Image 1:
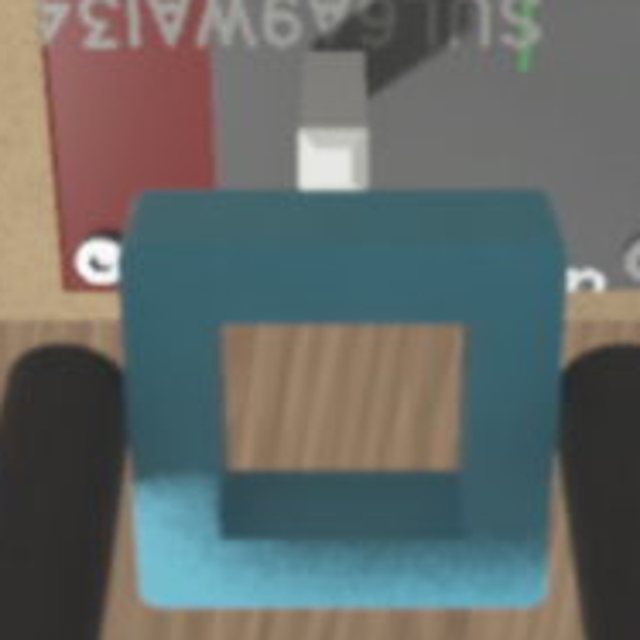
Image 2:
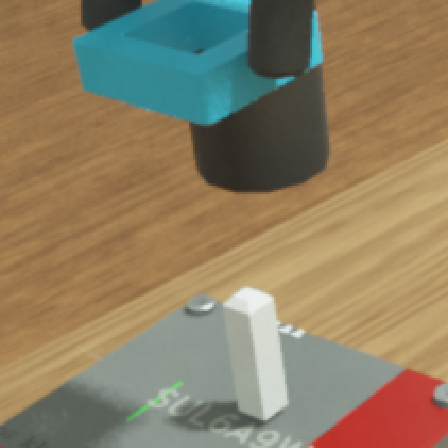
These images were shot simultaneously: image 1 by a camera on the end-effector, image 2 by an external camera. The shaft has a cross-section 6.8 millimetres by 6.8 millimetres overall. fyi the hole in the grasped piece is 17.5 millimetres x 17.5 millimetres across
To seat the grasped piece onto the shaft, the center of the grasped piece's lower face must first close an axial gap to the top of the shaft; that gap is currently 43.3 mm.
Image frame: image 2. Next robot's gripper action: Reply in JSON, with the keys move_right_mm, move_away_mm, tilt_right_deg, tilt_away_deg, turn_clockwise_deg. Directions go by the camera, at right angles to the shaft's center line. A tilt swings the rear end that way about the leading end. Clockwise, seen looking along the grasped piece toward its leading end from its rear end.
{"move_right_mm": 2.1, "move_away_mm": 0.9, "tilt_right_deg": 0, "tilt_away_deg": 0, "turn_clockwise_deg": 0}
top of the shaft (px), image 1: [333, 167]
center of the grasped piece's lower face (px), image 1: [342, 371]
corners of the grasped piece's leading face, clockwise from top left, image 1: [131, 187], [554, 187], [531, 535], [153, 535]
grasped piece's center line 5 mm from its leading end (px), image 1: [342, 407]
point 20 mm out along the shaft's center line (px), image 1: [332, 256]
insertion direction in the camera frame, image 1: [0.00, -0.44, 0.90]
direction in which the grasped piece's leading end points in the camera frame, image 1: [0.00, -0.44, 0.90]
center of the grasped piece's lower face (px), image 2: [202, 76]
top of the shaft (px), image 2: [246, 294]
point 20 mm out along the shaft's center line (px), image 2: [232, 196]
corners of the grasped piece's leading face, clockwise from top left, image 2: [79, 91], [198, 31], [325, 61], [207, 127]
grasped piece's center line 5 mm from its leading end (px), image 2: [198, 48]
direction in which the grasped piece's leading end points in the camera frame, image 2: [0.07, 0.81, 0.58]
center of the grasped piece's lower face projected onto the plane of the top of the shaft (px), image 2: [236, 298]
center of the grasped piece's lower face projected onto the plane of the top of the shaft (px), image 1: [341, 147]
